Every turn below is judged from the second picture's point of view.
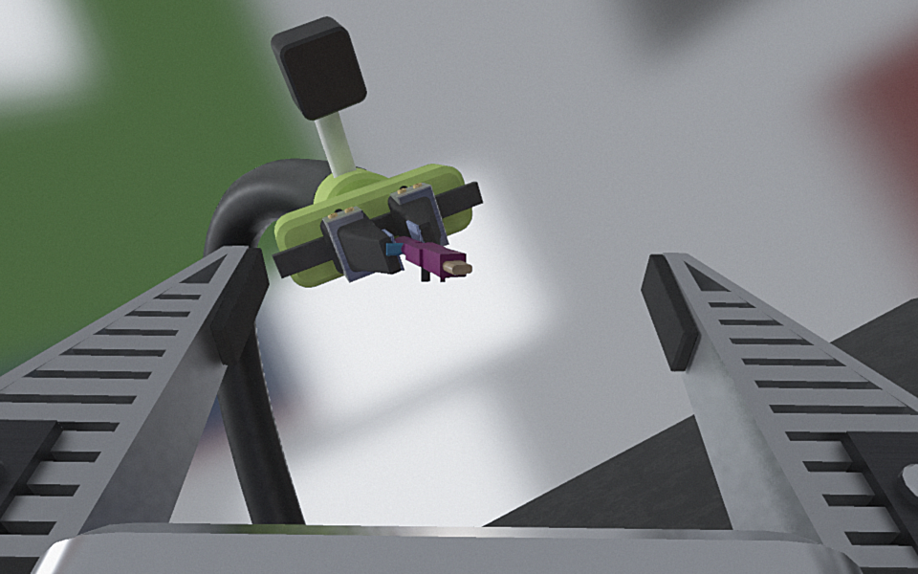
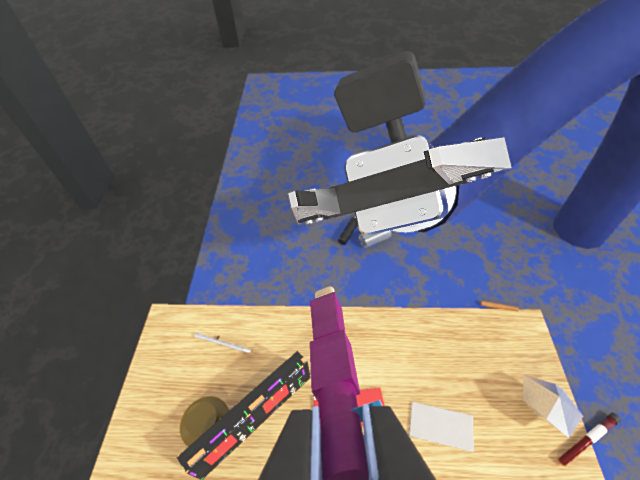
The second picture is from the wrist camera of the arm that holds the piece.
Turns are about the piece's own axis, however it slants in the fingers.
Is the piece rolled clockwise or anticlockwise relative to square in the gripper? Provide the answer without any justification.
anticlockwise
